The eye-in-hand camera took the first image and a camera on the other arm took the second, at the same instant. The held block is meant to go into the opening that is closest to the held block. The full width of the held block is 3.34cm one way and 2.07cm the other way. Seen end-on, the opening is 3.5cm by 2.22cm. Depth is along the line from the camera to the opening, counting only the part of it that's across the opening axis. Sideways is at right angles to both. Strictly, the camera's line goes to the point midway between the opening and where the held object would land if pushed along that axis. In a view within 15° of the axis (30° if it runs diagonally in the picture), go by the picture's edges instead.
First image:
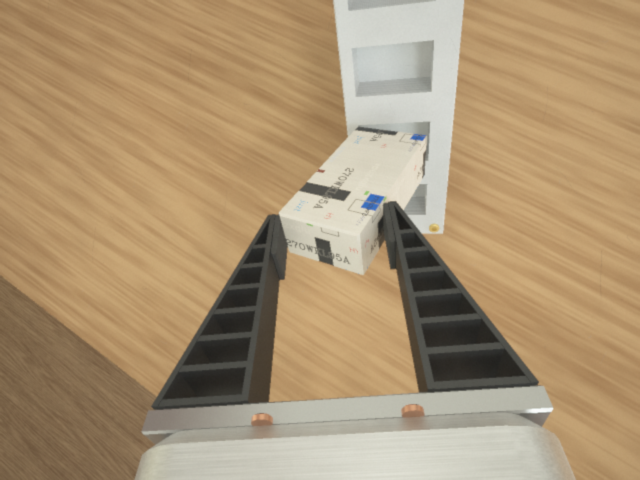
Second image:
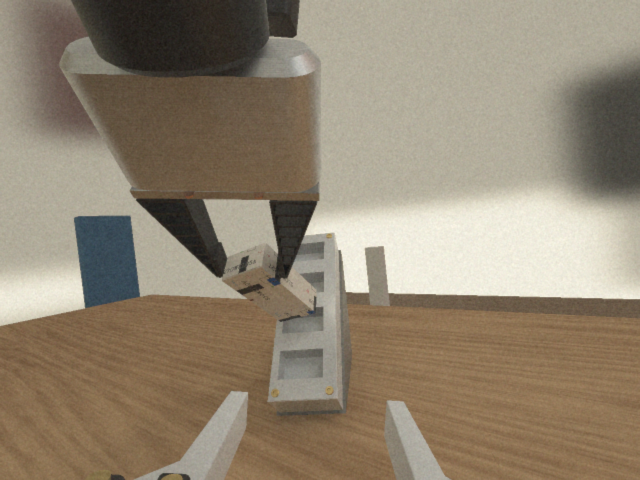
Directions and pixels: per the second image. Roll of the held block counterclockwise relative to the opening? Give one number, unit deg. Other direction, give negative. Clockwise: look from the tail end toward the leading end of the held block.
0
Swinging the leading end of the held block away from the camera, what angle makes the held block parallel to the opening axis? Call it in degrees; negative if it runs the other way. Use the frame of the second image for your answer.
9
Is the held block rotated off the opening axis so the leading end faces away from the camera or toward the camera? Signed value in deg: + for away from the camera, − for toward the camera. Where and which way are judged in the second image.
-9
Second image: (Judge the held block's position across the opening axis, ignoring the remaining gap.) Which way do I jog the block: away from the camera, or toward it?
toward
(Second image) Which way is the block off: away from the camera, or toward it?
away
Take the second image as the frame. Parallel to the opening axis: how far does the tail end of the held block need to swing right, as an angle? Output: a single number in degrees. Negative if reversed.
18
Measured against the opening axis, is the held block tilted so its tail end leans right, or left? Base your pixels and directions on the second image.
Left
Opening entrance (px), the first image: (393, 143)
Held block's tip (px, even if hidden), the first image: (391, 149)
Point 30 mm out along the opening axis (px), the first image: (391, 177)
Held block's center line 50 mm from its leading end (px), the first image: (344, 212)
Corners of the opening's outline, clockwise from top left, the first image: (358, 125), (430, 121), (428, 160), (361, 163)
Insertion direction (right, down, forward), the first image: [0.17, -0.69, 0.70]
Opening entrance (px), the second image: (303, 319)
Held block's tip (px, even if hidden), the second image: (299, 306)
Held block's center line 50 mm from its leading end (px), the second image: (261, 276)
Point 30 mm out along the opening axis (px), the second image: (294, 302)
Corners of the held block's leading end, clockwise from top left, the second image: (284, 300), (316, 291), (315, 312), (282, 321)
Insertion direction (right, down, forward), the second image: [0.15, 0.63, 0.76]
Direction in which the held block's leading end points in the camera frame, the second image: [0.47, 0.57, 0.67]
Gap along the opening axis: 14.3 mm
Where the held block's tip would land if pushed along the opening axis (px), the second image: (303, 314)
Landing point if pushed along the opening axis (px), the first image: (393, 134)
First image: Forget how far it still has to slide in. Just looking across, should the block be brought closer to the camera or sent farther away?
farther away
